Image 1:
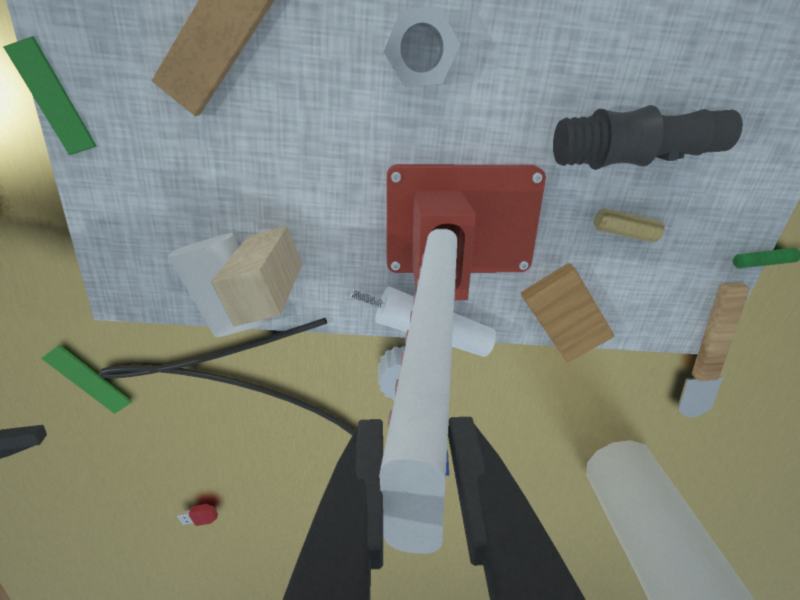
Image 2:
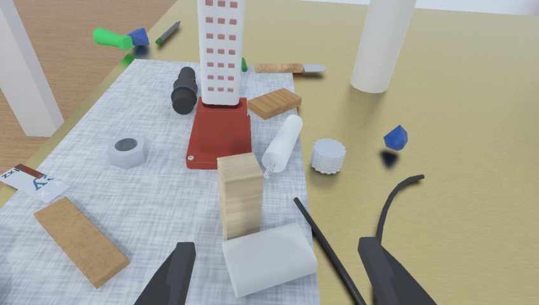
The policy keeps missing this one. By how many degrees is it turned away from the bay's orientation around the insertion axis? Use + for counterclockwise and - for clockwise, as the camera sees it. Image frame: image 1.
2°

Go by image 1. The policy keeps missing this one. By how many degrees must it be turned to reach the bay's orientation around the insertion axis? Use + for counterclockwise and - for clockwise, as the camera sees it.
-2°

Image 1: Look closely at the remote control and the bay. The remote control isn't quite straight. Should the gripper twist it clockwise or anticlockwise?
clockwise

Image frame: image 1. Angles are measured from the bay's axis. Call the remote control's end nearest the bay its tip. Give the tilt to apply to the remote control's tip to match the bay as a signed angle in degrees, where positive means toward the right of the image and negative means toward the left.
-10°

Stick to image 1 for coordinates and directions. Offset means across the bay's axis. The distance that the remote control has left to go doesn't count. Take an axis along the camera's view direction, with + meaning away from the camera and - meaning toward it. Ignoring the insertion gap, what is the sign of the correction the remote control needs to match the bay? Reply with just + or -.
+

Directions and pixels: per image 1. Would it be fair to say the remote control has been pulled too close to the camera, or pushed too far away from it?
pulled

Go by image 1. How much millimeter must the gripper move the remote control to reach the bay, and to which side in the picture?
2 mm to the right

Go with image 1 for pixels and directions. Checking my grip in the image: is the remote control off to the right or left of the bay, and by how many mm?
Left, 2 mm

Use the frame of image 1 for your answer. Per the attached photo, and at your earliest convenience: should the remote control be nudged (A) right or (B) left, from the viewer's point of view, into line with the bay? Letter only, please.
A
